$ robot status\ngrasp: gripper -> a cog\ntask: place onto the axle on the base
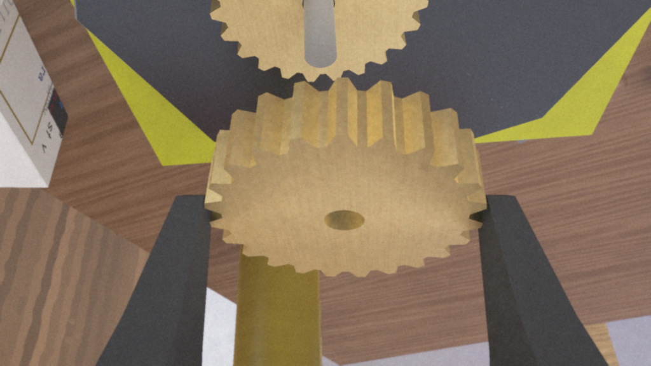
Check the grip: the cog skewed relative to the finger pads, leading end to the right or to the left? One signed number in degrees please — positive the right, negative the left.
2

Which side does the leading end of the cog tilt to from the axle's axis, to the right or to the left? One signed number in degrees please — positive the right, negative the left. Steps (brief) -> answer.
Leading end at x=344, y=169
10 mm back along its center line: x=344, y=215
If it were straight, that would be at x=347, y=215
The difference has a component of 3.4 px to the left
At about 5.6 px/mm, that's 3.4 / 5.6 = 0.6 mm
Its rear end leans asin(0.6 / 10) = 3° that way, so its leading end points to the right
Answer: 3

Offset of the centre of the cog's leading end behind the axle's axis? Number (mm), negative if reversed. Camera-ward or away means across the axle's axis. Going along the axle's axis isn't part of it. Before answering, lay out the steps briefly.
Leading end at x=344, y=169, axle at x=320, y=56
Gap along the axis ≈ 25.3 mm
Pushed straight on, it lands at x=338, y=72
Its miss has a component of 17.5 px away from the viewer
Scale that way ≈ 3.47 px/mm
Offset = 17.5 / 3.47 = 5.0 mm
Answer: 5.0

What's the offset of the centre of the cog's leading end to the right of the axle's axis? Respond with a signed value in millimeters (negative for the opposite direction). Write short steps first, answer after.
Leading end at x=344, y=169, axle at x=320, y=56
Gap along the axis ≈ 25.3 mm
Pushed straight on, it lands at x=338, y=72
Its miss has a component of 17.0 px to the right
Scale that way ≈ 4.76 px/mm
Offset = 17.0 / 4.76 = 3.6 mm
Answer: 3.6

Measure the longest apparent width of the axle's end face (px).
32 px

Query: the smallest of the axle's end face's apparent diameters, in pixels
24 px

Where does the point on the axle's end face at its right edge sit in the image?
x=336, y=55

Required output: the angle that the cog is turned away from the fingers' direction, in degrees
2°

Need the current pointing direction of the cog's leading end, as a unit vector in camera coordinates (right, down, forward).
[0.03, -0.83, 0.55]

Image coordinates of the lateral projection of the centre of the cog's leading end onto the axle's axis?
x=324, y=154
